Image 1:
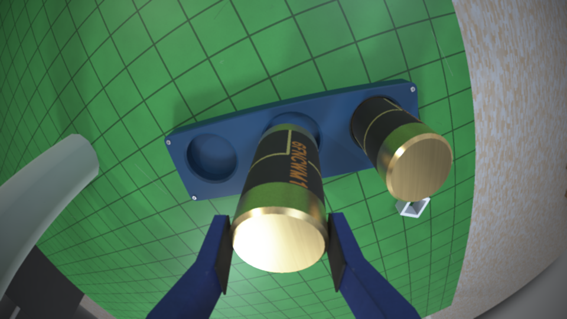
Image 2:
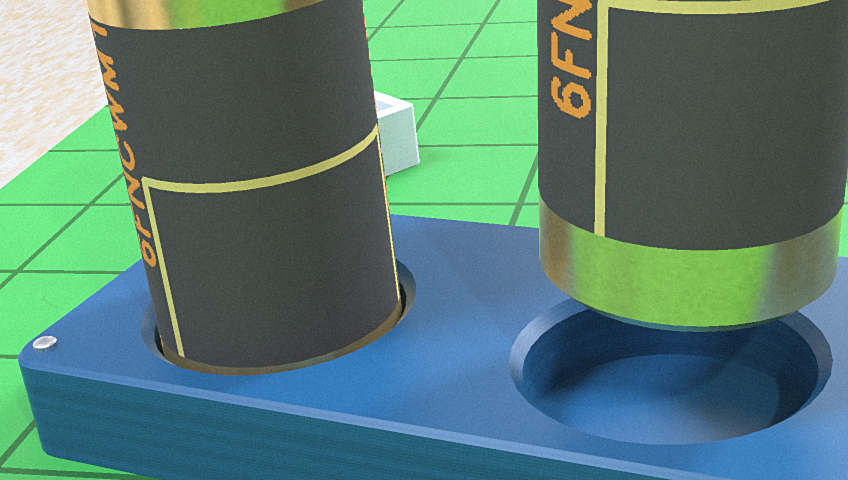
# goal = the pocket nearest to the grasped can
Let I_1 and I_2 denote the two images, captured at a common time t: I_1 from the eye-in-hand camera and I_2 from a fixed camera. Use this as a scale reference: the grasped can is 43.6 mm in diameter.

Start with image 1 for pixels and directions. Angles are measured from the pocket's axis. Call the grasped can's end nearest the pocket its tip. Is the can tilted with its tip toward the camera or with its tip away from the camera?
It's tilted 2° with its tip toward the camera.

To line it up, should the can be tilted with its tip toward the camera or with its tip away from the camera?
Tilt it 2° with its tip away from the camera.

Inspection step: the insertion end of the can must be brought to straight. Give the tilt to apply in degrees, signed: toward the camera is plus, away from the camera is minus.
-2°

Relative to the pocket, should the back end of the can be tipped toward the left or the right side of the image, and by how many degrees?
Toward the right side, 3 degrees

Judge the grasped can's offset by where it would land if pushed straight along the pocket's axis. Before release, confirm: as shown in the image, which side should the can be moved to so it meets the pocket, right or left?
Right
